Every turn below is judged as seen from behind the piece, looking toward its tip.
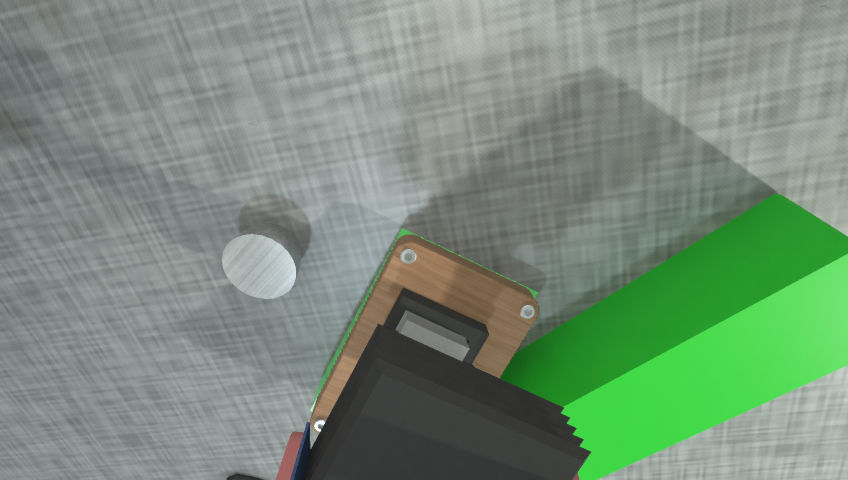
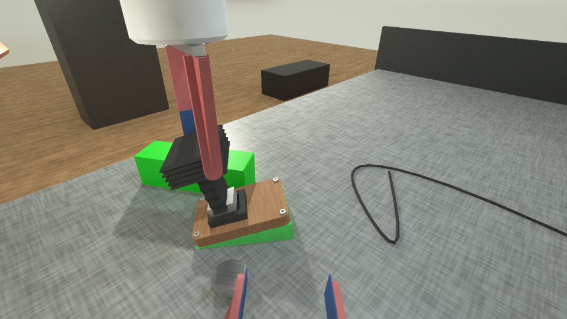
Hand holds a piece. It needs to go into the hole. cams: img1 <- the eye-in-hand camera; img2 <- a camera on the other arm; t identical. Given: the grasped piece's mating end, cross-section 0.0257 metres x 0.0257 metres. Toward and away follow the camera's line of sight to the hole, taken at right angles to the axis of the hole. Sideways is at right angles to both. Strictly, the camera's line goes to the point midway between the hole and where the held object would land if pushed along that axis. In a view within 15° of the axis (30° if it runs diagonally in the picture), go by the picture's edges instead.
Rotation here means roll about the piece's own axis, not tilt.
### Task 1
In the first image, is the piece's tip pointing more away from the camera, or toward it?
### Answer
Away
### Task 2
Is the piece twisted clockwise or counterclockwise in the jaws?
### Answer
Clockwise
